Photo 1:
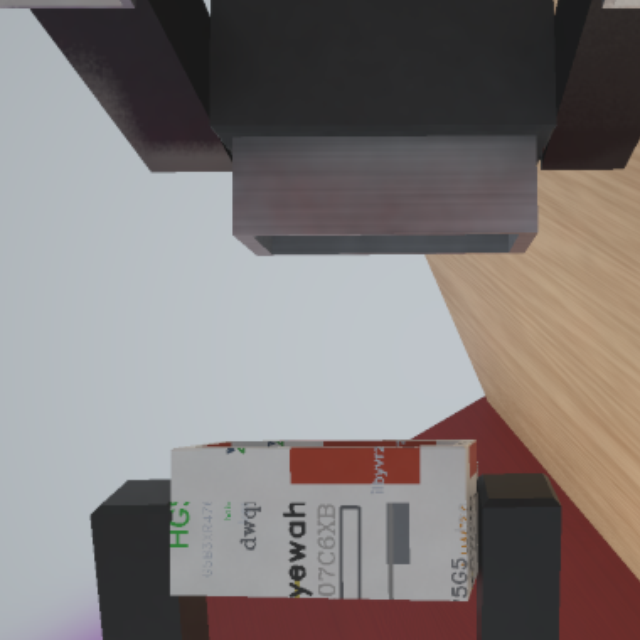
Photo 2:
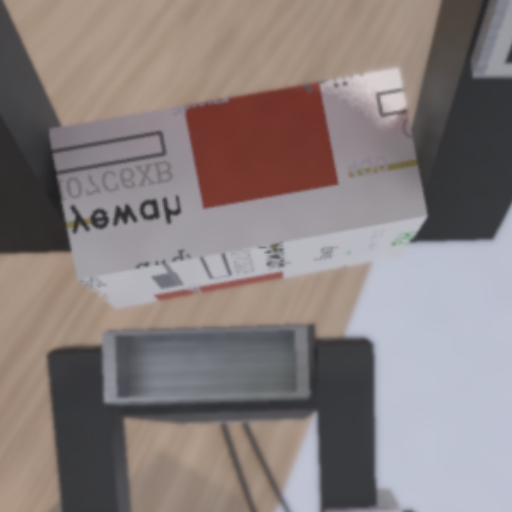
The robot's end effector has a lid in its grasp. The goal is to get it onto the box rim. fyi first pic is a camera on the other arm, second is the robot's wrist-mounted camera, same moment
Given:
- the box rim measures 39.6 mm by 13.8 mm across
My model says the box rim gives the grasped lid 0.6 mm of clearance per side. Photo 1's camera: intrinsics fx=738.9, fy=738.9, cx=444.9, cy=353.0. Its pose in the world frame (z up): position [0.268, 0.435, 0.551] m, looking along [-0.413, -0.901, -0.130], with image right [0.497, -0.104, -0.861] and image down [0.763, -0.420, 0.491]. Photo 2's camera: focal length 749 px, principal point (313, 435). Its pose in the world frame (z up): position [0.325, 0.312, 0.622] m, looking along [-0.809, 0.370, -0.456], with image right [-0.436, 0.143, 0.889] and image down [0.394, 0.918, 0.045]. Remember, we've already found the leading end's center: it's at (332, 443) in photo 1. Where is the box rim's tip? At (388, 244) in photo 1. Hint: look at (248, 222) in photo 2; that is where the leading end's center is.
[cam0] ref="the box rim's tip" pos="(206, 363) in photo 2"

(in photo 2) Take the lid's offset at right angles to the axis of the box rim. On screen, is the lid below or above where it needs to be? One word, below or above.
above
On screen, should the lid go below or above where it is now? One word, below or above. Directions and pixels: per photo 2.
below
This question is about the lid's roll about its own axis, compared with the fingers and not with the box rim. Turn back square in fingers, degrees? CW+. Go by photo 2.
+9°
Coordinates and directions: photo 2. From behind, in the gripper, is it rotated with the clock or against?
against
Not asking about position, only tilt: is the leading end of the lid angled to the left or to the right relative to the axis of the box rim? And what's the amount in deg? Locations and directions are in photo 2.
0°
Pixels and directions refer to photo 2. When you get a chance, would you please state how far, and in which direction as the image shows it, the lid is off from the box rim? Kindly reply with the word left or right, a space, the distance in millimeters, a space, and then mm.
right 10 mm
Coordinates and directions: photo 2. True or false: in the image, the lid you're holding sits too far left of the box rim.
False
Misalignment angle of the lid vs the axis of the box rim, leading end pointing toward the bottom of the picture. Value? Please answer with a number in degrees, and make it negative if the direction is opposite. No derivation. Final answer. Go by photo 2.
0
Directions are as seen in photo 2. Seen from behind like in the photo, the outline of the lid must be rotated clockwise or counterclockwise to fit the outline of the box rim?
clockwise
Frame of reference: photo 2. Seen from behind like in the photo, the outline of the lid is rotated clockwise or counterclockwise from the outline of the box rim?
counterclockwise
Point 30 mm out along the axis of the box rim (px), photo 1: (390, 462)
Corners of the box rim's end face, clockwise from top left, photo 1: (232, 234), (538, 232), (524, 253), (256, 255)
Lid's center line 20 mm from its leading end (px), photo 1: (333, 568)
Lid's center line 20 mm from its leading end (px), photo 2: (240, 178)
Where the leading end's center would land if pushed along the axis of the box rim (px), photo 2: (256, 263)
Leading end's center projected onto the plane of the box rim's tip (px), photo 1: (331, 269)
